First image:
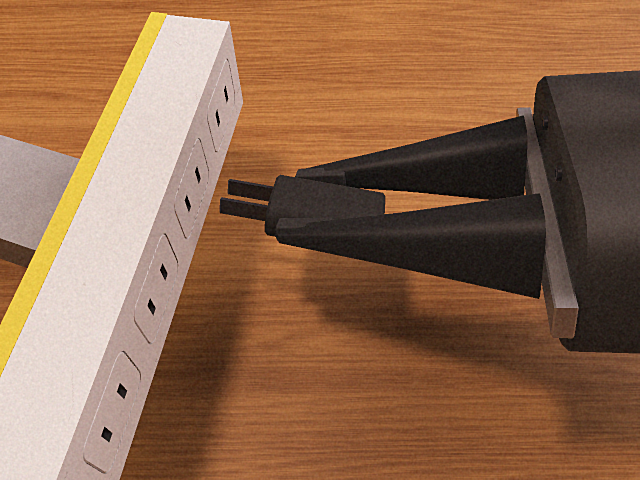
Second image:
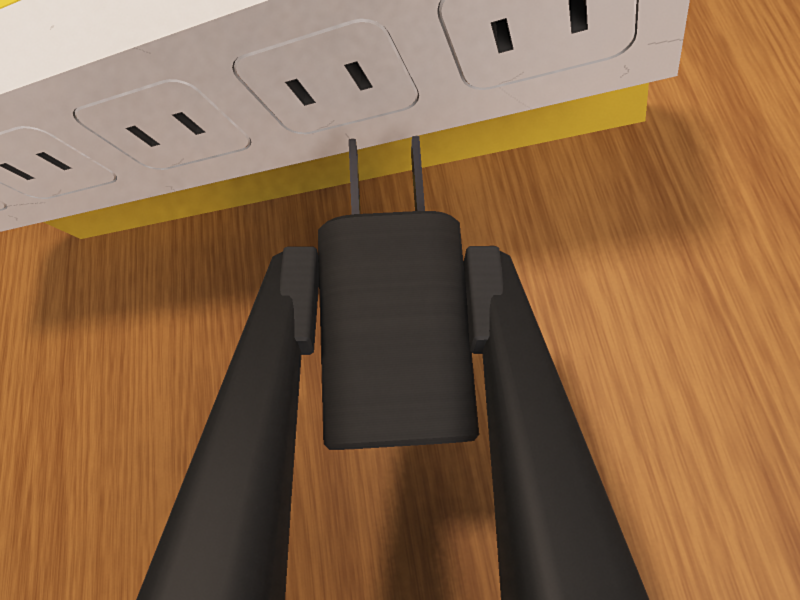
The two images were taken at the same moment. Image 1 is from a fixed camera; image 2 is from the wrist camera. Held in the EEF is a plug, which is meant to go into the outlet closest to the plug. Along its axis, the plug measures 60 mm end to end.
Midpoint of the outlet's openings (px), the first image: (192, 189)
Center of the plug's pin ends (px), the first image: (224, 195)
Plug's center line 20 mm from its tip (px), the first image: (276, 204)
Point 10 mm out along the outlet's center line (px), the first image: (220, 192)
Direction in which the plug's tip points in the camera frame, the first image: [-0.98, -0.17, 0.01]
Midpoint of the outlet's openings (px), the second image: (329, 84)
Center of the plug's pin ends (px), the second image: (384, 144)
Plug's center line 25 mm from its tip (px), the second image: (390, 260)
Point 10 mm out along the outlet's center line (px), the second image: (327, 128)
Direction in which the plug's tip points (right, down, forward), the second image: [-0.06, -0.97, 0.23]
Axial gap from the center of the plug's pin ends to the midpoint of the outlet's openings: 7.8 mm
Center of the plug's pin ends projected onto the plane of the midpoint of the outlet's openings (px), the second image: (384, 112)
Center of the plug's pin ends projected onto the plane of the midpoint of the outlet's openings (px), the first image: (203, 192)
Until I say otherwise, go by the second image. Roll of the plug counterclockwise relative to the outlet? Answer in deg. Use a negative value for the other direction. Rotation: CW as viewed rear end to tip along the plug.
-21
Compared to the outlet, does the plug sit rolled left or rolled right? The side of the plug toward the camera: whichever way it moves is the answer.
Right
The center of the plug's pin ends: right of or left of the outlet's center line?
Right
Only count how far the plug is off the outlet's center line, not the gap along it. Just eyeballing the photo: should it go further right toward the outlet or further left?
It should go further left.
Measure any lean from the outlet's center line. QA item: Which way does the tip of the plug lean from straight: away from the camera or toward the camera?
The tip leans 4° toward the camera.
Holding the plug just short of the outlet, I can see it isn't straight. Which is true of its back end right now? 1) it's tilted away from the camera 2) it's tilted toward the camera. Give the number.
1
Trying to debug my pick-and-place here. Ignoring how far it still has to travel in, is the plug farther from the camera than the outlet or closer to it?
Farther
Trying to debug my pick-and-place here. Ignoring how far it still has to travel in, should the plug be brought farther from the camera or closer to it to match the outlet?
Closer
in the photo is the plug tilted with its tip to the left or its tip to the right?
left
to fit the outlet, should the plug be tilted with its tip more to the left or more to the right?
right
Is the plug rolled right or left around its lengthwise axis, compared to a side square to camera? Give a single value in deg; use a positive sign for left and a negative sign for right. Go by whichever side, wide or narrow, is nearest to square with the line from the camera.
-1
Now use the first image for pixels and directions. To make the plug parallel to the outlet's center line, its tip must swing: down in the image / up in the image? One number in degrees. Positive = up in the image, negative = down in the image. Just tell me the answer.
-2
